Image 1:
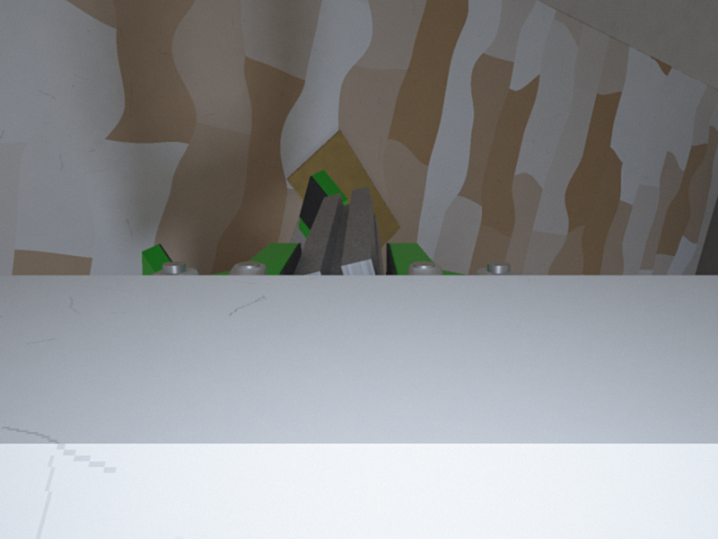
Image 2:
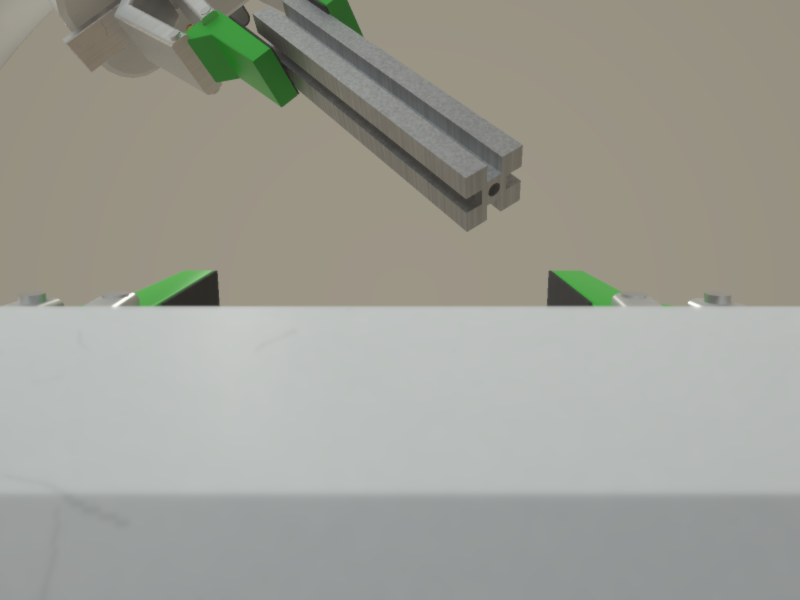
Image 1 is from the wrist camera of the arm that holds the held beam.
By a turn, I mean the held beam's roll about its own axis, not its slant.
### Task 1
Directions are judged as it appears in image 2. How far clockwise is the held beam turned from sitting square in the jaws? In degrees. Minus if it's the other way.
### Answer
14
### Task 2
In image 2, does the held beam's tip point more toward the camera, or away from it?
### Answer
toward
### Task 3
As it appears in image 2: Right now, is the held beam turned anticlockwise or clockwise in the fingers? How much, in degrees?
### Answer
clockwise, 14 degrees
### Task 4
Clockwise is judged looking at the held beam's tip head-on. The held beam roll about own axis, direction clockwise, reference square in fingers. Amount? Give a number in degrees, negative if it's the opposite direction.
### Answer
14
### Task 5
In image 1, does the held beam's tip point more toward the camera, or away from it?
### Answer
away
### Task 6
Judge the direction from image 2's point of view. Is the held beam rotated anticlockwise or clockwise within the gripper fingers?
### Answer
clockwise
